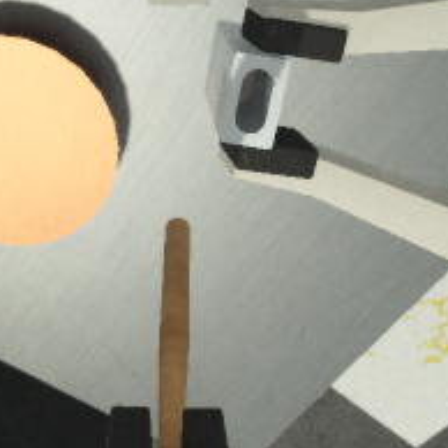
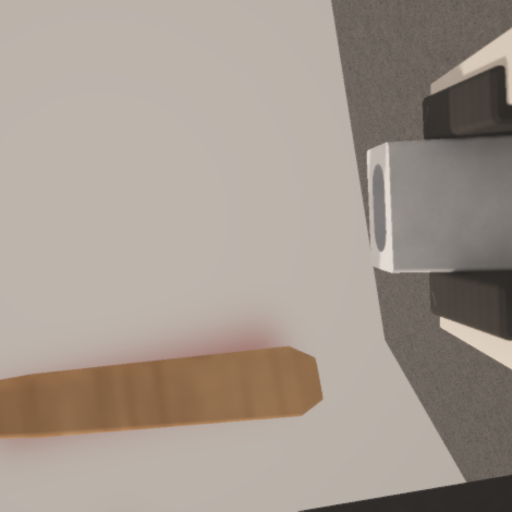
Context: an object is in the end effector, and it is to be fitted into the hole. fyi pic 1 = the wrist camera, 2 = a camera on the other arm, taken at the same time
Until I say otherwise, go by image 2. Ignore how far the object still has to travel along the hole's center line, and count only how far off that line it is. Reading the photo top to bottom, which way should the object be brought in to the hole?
Toward the top
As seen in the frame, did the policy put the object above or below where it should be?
Below
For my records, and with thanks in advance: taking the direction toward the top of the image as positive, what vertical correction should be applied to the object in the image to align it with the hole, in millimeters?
+27.2 mm
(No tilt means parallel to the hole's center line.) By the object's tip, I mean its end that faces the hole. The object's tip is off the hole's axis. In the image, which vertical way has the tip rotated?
Up
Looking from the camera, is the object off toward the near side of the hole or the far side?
Far side
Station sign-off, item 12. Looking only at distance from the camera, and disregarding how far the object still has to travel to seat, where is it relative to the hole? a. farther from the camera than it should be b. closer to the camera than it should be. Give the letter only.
a
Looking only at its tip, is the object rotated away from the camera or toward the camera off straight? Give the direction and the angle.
Toward the camera, 2°
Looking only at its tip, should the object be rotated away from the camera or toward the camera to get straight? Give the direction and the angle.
Away from the camera, 2°
